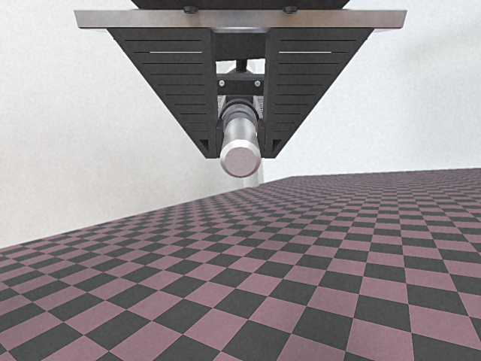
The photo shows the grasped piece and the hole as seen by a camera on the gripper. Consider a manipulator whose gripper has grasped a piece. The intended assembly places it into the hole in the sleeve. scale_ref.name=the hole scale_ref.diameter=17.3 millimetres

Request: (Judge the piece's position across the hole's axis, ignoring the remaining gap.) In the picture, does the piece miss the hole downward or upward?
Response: It misses upward in the picture.
